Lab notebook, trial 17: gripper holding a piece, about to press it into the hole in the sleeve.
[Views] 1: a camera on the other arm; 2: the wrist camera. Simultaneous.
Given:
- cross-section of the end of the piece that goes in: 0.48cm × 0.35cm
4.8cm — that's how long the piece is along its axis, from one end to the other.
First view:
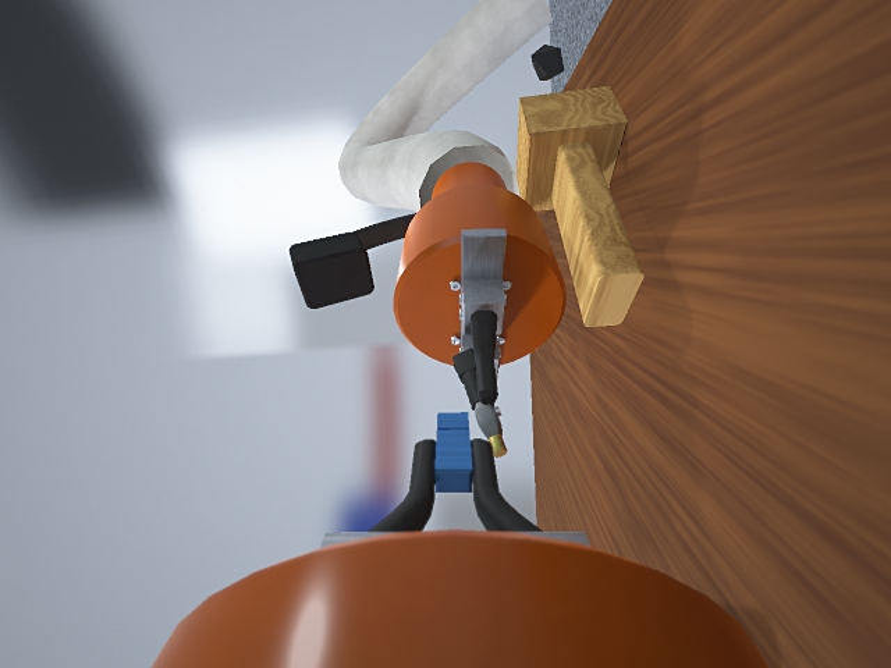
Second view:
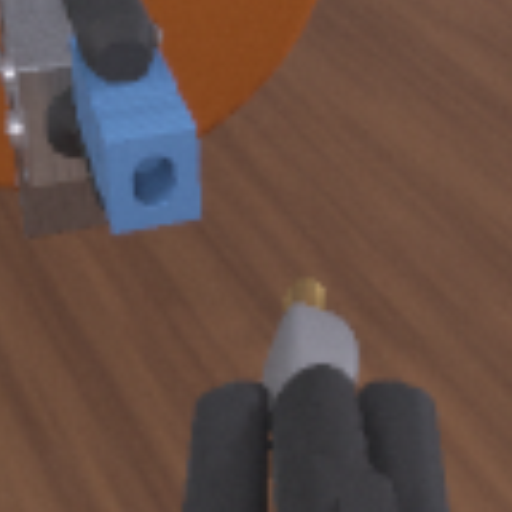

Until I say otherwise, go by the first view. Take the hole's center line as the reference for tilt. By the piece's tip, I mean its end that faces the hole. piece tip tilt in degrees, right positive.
11
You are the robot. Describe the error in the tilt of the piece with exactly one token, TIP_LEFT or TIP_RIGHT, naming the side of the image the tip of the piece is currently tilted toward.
TIP_RIGHT
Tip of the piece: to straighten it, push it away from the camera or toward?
Toward
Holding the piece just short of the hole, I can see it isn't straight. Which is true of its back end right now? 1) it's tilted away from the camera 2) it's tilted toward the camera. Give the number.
2
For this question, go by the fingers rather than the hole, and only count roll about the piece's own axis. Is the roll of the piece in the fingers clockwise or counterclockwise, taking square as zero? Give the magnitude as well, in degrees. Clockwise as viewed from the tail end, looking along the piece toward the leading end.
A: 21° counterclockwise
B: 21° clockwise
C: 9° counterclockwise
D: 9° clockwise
B
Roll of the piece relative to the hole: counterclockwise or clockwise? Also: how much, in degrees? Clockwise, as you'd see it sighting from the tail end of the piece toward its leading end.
Clockwise, 23°
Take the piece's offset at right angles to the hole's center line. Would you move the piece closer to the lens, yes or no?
Yes
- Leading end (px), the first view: (500, 453)
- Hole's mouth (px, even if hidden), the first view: (453, 422)
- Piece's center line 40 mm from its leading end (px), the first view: (469, 369)
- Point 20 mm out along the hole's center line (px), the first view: (452, 387)
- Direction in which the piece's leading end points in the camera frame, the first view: [0.21, 0.62, -0.75]
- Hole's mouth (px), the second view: (154, 181)
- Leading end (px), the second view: (303, 300)
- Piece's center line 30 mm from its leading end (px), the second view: (320, 474)
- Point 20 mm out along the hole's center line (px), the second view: (206, 315)
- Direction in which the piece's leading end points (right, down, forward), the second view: [-0.05, -0.20, 0.98]
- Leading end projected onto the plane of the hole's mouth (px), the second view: (300, 296)
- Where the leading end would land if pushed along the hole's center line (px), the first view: (501, 455)
